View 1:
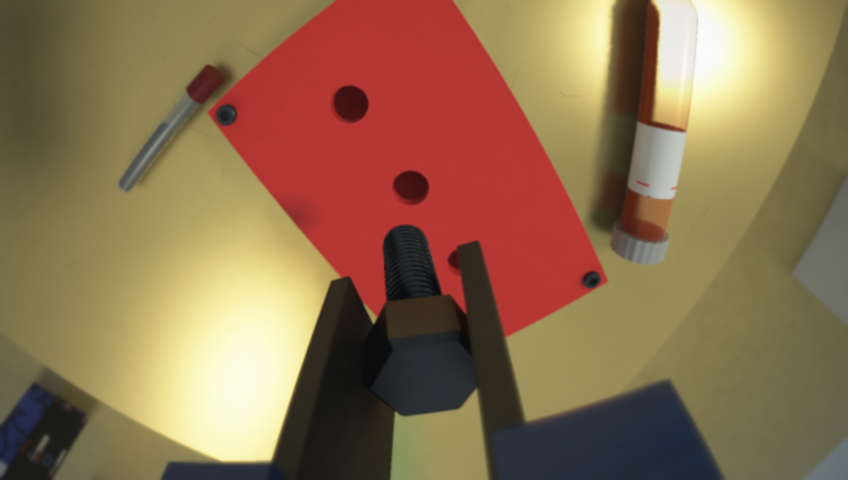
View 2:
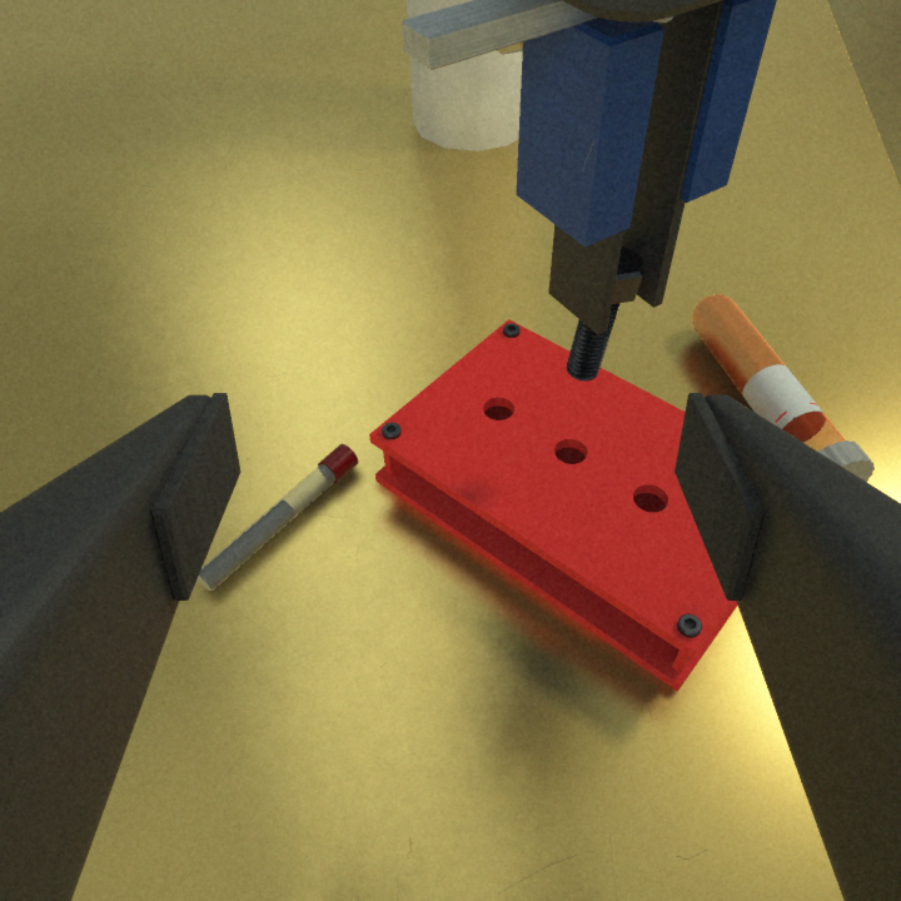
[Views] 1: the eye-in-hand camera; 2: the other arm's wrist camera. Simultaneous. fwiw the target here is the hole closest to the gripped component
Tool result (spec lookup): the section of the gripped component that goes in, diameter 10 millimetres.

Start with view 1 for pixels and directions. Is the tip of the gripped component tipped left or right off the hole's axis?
left

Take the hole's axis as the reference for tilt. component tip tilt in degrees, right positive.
-6.7

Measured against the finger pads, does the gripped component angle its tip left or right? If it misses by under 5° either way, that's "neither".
left
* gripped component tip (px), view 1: (405, 243)
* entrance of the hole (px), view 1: (410, 188)
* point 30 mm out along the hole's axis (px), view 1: (406, 231)
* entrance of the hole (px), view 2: (570, 451)
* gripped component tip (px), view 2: (581, 371)
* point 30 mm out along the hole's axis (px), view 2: (580, 388)
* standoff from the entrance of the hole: 37 mm
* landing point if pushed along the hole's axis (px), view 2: (570, 450)
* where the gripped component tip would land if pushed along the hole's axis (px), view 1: (410, 187)
